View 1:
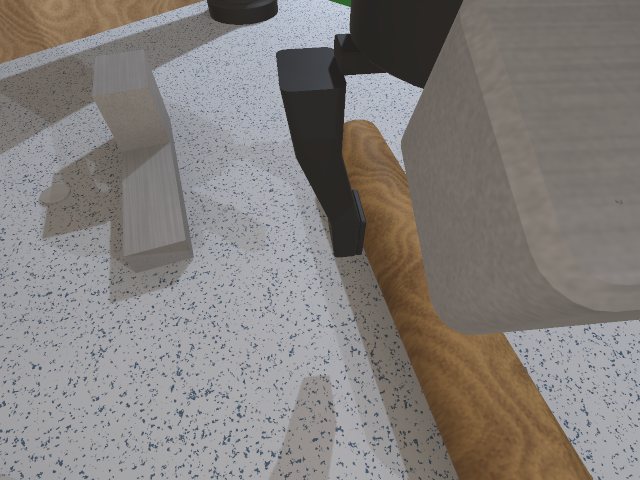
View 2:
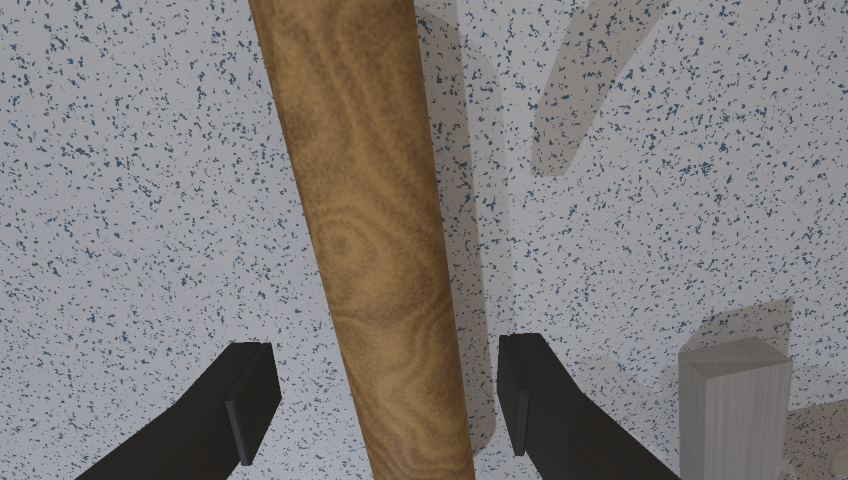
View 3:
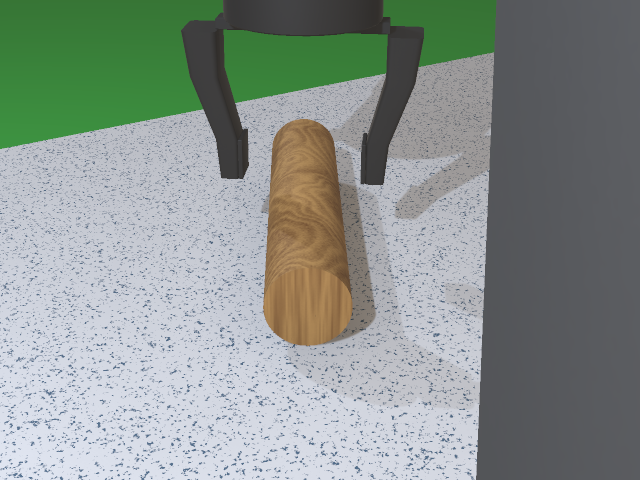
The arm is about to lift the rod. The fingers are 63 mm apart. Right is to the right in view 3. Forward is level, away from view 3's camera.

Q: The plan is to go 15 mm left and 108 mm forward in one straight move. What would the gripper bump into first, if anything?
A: Nothing
